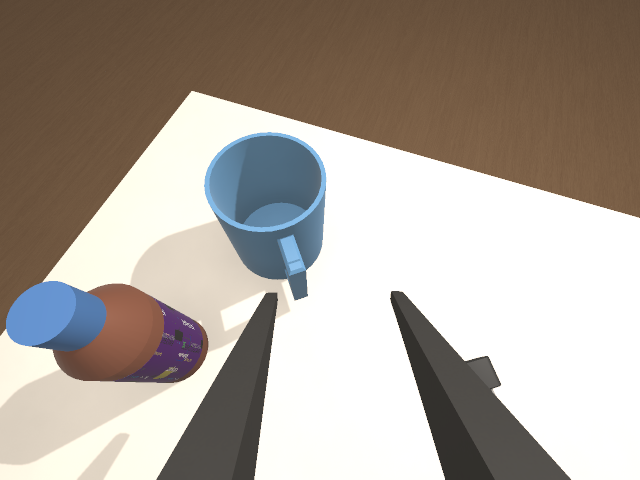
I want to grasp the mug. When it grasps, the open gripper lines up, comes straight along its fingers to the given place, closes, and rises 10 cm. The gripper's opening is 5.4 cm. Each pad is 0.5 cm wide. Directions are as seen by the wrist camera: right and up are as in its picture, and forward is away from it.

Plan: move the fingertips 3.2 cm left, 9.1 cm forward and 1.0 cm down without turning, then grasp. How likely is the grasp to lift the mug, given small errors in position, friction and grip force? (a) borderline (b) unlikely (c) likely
a
